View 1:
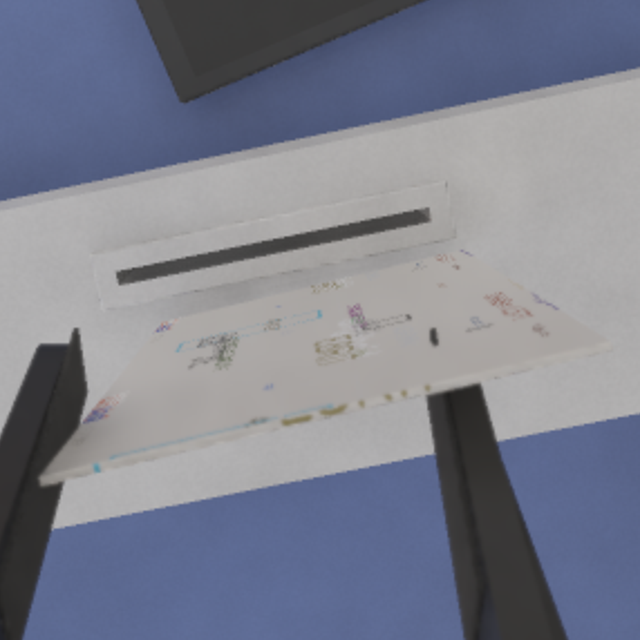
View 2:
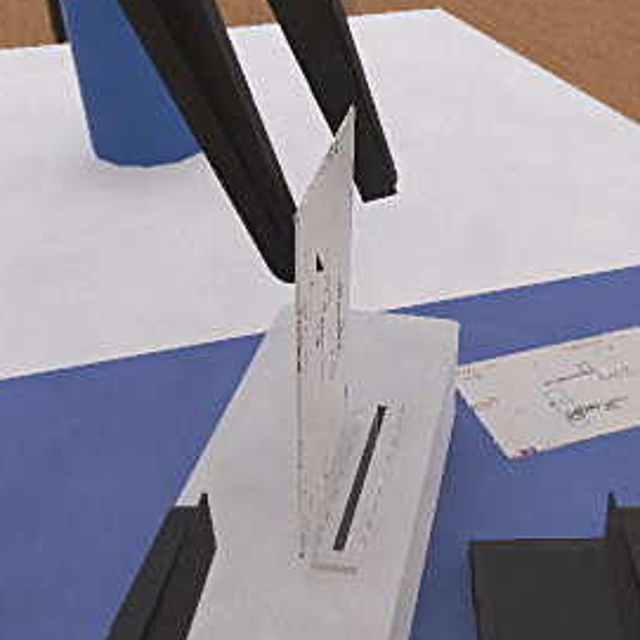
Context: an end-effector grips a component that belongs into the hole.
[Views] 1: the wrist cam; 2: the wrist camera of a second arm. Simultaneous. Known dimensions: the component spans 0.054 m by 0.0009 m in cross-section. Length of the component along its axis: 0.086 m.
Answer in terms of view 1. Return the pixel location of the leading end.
(312, 288)
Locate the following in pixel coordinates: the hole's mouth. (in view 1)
(273, 246)
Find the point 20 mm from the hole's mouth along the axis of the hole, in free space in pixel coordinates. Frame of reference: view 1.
(271, 265)
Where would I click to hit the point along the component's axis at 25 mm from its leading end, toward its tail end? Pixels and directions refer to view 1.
(314, 310)
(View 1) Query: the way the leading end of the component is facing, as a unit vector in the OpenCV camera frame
[0.02, -0.08, 1.00]
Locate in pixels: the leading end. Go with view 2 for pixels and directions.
(324, 479)
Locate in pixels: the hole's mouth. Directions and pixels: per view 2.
(362, 471)
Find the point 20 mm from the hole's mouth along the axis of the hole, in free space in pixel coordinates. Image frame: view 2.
(360, 409)
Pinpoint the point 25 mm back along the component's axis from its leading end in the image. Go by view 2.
(325, 401)
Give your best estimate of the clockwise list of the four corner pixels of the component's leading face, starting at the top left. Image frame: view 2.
(341, 416), (345, 417), (304, 554), (300, 554)
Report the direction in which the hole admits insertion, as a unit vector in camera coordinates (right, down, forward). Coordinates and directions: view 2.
[-0.03, 0.79, 0.61]
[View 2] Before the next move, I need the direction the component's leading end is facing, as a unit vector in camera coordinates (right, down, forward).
[-0.08, 0.78, 0.62]
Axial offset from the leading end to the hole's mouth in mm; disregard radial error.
0 mm
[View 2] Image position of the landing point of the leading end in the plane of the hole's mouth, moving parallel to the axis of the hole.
(324, 481)
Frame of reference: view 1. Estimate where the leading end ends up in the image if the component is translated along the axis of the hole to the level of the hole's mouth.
(312, 288)
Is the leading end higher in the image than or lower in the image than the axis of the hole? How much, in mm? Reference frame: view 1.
Lower, 7 mm
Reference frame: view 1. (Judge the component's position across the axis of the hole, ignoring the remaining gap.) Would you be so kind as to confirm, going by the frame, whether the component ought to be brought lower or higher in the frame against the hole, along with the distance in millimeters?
Higher, 7 mm
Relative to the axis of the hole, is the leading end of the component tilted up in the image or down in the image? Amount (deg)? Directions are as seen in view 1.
Down, 3°
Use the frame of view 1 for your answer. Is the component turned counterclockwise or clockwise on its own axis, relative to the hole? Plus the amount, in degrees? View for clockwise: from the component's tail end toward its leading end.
Counterclockwise, 2°
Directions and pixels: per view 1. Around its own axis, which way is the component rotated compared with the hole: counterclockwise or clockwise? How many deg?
Counterclockwise, 2°
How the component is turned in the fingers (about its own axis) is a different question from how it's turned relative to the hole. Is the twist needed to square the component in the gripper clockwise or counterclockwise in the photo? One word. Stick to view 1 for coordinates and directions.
clockwise
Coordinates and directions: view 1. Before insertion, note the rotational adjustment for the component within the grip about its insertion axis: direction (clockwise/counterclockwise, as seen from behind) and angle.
Clockwise, 14°
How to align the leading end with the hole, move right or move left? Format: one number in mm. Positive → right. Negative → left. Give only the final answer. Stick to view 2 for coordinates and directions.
10
